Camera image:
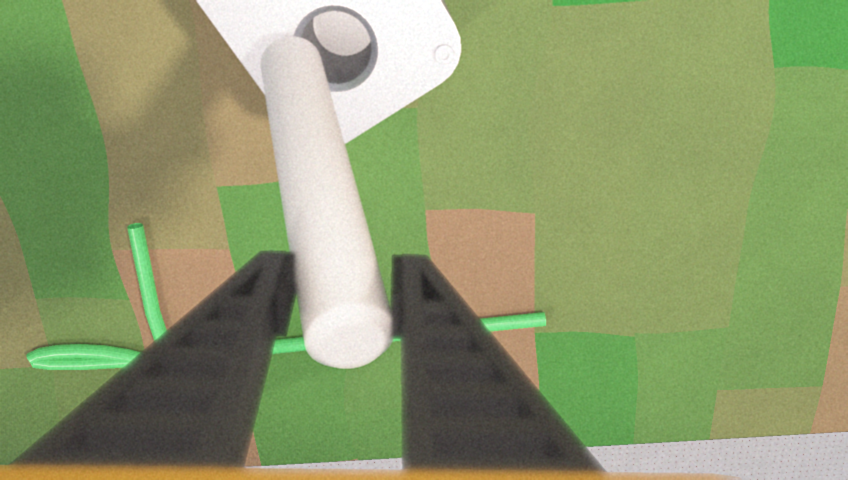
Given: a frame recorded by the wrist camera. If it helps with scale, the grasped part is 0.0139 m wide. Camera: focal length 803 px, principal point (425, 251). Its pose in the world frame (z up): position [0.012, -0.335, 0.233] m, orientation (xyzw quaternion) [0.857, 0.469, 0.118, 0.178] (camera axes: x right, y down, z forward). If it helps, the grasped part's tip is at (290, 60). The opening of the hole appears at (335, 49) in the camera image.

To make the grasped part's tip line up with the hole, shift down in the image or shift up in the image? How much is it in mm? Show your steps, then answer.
Tip at (290, 60), hole at (335, 49)
Gap along the axis ≈ 3.6 mm
Pushed straight in, it lands at (292, 57)
Its miss has a component of 7.6 px down in the image
Scale that way ≈ 4.31 px/mm
Offset = 7.6 / 4.31 = 1.8 mm
So: 1.8 mm up
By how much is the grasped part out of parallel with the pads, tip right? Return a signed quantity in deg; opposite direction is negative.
-12
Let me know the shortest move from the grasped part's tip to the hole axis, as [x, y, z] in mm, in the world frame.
[3.9, 9.6, 0.0]
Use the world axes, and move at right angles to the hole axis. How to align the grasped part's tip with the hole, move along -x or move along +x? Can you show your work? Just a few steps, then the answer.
Move right ≈ 10.2 mm, along [0.53, 0.85, 0.00]
Move down in the image ≈ -1.8 mm, along [0.85, -0.53, 0.00]
x: 10.2 × 0.53 + -1.8 × 0.85 = 3.9 mm
So: +x
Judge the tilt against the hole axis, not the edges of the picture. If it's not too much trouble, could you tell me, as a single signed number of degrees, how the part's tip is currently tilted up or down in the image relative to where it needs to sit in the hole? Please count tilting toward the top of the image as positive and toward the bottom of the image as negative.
+17°
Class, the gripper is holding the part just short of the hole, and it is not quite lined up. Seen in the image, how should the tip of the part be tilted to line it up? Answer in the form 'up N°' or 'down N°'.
down 17°
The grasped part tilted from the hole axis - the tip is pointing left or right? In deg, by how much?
11° left
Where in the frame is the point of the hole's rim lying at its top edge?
(333, 12)
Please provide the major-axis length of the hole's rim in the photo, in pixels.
74
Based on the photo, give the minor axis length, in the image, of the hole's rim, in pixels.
71
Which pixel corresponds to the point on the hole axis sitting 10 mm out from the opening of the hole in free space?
(332, 57)
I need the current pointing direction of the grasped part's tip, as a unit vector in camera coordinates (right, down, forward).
[-0.23, -0.65, 0.72]
